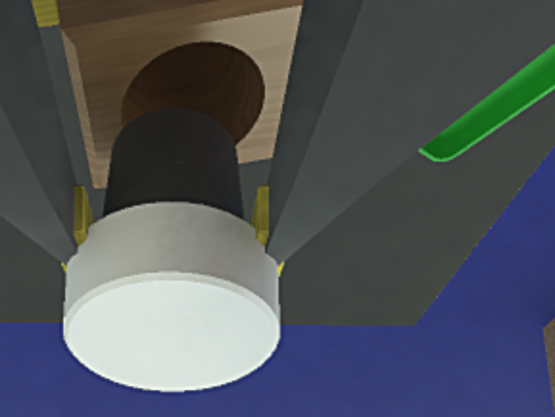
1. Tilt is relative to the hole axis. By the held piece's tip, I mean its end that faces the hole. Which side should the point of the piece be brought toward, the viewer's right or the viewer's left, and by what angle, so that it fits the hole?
The viewer's left, 10°
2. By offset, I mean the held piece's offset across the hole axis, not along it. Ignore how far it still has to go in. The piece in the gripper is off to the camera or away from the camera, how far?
Away from the camera, 4.8 mm.
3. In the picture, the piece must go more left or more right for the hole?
More right
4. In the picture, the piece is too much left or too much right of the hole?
Too much left
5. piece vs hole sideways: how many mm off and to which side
6.5 mm, left
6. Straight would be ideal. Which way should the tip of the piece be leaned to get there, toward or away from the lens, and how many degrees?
Toward the lens, 3°
